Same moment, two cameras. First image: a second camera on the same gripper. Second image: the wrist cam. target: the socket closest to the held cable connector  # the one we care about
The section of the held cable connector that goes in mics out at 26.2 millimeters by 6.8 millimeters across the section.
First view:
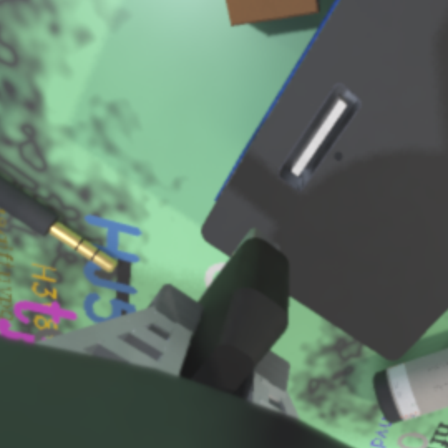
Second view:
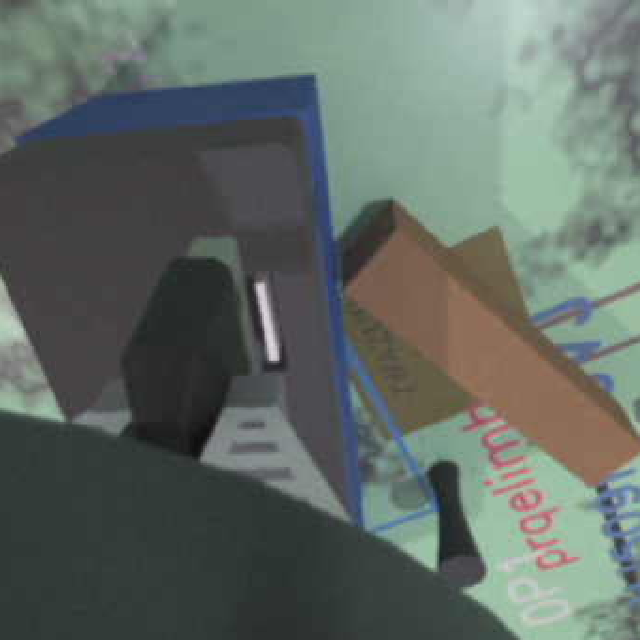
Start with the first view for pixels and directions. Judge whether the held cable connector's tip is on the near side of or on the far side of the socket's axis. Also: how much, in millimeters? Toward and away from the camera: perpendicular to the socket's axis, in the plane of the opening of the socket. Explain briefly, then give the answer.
The first view: leading end at (229, 286), socket at (318, 139)
The second view: leading end at (228, 313), socket at (267, 325)
Let g be the gap along the axis, d the offset away from the first view's camera, and s the offset to the right in the first view
s ≈ -10.9 mm
In the first view it looks 28.9 mm out along the axis: 0.2 g + 0.96 d + 0.18 s = 28.9
In the second view it looks -0.2 mm out along the axis: 0.46 g - 0.67 d + 0.58 s = -0.2
Solving: g = 46.1 mm, d = 22.5 mm
Final answer: 22.5 mm to the far side
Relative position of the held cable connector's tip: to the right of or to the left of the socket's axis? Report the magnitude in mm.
10.9 mm left
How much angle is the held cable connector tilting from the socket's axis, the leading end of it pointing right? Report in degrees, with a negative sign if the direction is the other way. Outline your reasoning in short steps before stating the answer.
Leading end at (229, 286)
30 mm back along its center line: (210, 363)
If it were straight, that would be at (200, 371)
The difference has a component of 8.4 px right
At about 6.68 px/mm, that's 8.4 / 6.68 = 1.3 mm
Its rear end leans asin(1.3 / 30) = 2° that way, so its leading end points left
Final answer: -2
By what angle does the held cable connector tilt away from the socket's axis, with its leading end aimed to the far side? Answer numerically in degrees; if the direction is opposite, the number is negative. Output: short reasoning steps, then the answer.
If it were straight, the held cable connector would be seen about 28° from end-on
It's seen about 24° from end-on
Its rear end leans 28 - 24 = 4° to the near side, so its leading end points to the far side
Final answer: 4
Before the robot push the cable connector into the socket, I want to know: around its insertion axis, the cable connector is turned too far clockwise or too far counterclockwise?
Too far clockwise
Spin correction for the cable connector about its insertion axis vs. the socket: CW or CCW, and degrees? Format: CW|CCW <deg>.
CCW 3
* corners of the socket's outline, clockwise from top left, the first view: (338, 82), (362, 102), (299, 191), (277, 174)
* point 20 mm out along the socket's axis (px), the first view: (316, 159)
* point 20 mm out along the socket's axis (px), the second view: (257, 366)
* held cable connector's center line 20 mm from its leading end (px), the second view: (206, 386)
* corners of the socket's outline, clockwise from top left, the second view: (242, 275), (272, 272), (289, 370), (262, 372)
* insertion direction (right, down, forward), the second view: [-0.01, -0.62, 0.79]
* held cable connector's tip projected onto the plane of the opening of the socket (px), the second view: (260, 222)
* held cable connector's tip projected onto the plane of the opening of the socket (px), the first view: (256, 211)
